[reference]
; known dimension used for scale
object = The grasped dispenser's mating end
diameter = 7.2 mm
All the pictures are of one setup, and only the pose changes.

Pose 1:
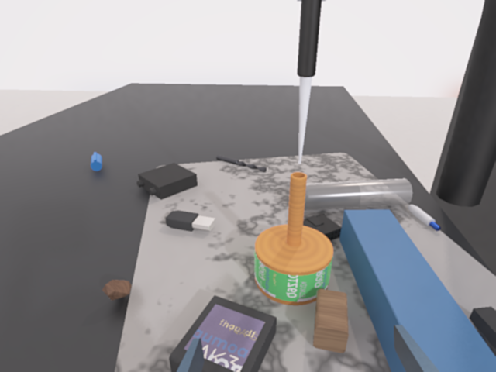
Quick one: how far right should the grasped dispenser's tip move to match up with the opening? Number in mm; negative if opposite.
0.0
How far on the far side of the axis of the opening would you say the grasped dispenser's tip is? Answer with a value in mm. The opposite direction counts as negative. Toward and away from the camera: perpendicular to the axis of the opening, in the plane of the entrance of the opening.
0.0
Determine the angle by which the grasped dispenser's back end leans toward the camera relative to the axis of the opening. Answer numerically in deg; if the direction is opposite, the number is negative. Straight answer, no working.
0
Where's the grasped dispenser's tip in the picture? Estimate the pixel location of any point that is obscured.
(299,163)

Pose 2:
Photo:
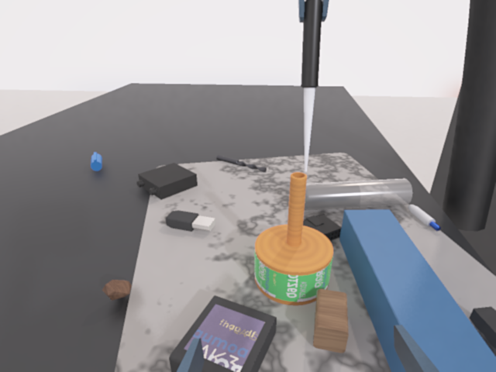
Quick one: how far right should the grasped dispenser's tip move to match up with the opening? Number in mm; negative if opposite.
-4.5
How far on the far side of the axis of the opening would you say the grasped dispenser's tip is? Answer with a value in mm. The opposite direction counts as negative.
6.3
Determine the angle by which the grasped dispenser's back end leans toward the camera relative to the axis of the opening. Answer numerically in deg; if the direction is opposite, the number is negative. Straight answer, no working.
-9
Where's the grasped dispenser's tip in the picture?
(305,171)

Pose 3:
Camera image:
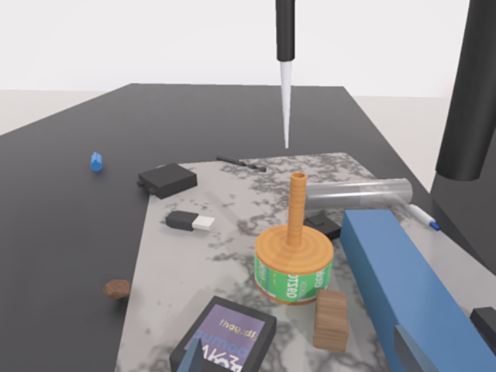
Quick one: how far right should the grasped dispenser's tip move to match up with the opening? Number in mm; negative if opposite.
9.1
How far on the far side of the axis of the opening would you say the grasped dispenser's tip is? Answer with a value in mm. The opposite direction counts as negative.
6.7
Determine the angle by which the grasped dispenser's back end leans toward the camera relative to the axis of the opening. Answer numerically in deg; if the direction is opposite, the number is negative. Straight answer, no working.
3
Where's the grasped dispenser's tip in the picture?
(286,147)

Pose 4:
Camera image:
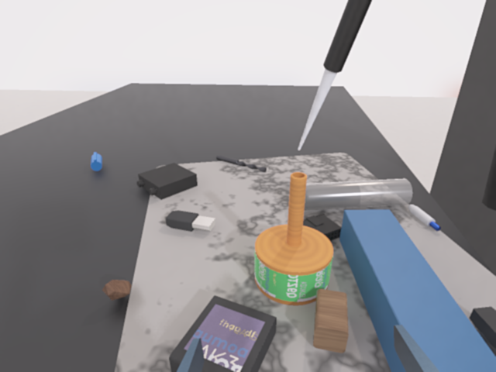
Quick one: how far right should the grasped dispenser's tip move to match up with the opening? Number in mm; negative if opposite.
1.1
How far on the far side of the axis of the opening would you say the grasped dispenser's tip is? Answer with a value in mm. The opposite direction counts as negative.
3.5
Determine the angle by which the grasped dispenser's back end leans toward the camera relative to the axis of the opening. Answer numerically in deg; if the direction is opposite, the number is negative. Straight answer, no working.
12
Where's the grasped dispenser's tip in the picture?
(298,149)

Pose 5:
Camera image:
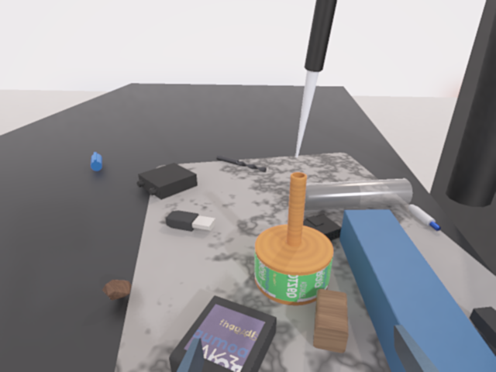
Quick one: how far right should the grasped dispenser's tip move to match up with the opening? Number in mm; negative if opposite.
2.3
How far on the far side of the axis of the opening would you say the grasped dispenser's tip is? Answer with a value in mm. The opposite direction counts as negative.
0.7
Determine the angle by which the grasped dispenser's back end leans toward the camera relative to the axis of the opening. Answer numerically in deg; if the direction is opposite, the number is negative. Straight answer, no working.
4
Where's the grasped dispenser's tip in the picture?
(296,157)

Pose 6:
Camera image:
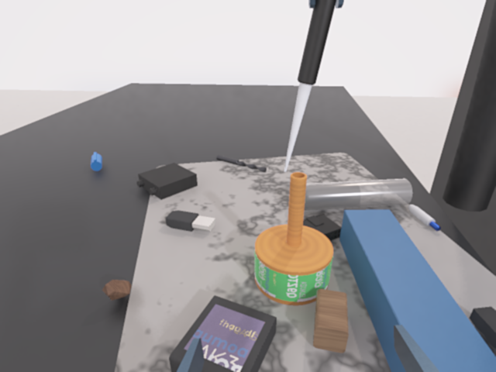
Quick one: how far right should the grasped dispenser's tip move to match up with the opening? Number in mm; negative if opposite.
9.0
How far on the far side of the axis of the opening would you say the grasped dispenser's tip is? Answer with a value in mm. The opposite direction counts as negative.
-9.3
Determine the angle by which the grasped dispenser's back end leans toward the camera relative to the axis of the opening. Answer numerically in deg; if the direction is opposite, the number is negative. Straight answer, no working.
-3
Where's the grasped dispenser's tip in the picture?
(285,171)

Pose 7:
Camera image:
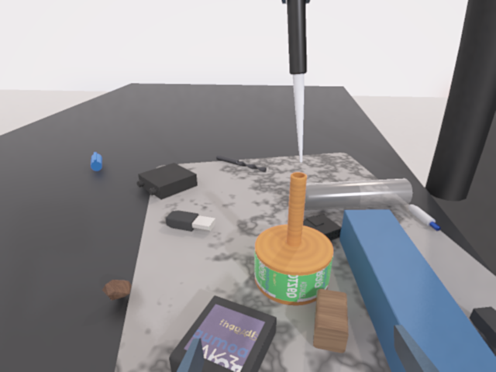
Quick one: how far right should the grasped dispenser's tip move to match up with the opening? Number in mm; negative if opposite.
-0.8
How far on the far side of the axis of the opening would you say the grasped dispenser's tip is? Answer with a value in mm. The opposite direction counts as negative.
1.4
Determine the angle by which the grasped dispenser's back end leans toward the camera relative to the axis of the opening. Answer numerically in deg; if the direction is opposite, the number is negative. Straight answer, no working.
-8
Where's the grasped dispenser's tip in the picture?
(301,161)

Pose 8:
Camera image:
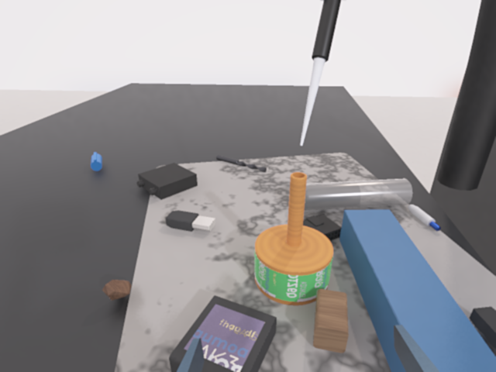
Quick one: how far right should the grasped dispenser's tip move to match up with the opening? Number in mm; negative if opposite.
-0.2
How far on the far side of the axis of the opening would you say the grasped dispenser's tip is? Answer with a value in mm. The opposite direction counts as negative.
-0.3
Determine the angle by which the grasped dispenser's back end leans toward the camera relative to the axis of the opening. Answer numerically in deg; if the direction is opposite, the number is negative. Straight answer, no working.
-26
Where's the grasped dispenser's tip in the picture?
(301,145)
